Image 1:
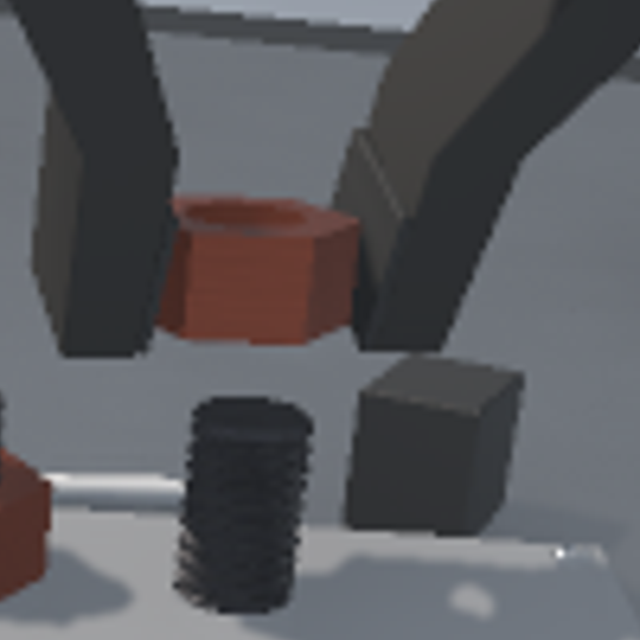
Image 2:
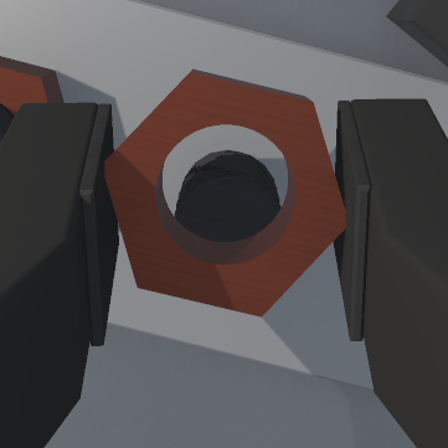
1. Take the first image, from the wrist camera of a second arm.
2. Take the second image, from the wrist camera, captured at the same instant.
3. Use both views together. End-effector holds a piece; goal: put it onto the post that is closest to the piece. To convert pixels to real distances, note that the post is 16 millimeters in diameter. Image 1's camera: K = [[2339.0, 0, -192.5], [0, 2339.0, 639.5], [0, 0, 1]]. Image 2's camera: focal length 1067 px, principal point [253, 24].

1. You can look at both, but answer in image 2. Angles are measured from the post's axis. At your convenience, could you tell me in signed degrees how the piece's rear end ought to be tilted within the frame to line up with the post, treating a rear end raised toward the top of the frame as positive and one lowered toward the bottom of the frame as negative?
-3.0°

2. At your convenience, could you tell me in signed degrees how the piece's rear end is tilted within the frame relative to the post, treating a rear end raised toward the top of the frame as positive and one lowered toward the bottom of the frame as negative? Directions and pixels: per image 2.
+3.0°

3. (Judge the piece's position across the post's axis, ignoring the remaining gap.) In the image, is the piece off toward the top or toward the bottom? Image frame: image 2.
Top

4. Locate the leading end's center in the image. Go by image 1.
[235, 319]

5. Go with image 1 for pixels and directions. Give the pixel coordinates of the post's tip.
[253, 413]

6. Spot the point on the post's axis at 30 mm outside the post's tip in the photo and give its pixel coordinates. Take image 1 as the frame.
[280, 181]

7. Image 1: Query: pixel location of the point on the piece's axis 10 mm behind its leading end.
[242, 243]

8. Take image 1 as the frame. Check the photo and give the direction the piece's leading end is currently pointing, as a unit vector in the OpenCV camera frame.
[-0.03, 0.93, 0.37]

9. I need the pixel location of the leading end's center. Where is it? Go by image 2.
[225, 179]

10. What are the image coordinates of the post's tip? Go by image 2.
[229, 233]

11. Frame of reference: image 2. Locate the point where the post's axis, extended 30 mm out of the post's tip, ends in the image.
[230, 297]

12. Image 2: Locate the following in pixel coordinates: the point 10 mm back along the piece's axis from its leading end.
[225, 190]

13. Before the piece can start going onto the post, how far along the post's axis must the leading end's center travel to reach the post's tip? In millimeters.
9.6 mm

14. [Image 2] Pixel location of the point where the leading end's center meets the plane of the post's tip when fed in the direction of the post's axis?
[225, 166]

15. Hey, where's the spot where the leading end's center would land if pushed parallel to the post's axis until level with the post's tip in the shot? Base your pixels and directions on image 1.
[227, 390]

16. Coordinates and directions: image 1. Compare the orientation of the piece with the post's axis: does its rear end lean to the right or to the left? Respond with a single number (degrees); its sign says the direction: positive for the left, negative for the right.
+0.9

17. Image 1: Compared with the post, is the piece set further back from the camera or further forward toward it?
Further back

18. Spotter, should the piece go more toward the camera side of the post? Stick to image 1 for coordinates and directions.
Yes
